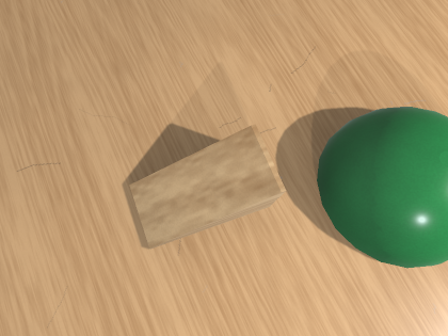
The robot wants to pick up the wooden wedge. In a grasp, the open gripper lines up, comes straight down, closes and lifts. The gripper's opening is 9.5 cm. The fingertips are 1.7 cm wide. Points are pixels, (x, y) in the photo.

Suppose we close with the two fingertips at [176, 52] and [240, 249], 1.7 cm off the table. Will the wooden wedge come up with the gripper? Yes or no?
Yes
